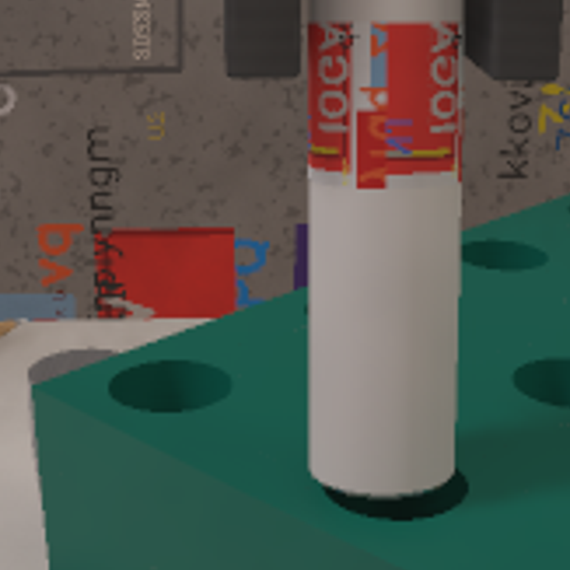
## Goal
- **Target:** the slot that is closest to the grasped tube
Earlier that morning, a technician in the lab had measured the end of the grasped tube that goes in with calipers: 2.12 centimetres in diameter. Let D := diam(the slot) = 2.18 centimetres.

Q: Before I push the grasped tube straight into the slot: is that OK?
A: No. Tilt the grasped tube's rear end 8.0° closer to the camera, pivoting on its bottom. Move the grasped tube 2.0 mm right. Then slide it straight in.
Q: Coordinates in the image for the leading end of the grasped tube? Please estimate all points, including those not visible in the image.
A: x=381, y=474
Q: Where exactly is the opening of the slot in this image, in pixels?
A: x=395, y=483
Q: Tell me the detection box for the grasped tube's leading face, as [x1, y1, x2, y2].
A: [317, 452, 446, 498]
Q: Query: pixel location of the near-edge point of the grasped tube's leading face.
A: x=380, y=498
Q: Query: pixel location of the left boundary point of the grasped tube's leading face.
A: x=317, y=473
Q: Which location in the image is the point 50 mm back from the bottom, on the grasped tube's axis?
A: x=385, y=132
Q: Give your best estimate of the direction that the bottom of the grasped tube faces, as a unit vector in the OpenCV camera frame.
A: [0.00, 0.97, 0.26]
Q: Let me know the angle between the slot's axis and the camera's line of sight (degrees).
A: 61.1°
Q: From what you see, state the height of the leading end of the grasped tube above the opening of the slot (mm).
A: 1.5 mm
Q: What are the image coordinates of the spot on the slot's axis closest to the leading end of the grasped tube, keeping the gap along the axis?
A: x=395, y=474
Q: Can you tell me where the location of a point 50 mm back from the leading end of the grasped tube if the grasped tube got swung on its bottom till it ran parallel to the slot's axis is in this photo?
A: x=394, y=140
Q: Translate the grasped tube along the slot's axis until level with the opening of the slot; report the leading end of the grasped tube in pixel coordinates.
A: x=381, y=483
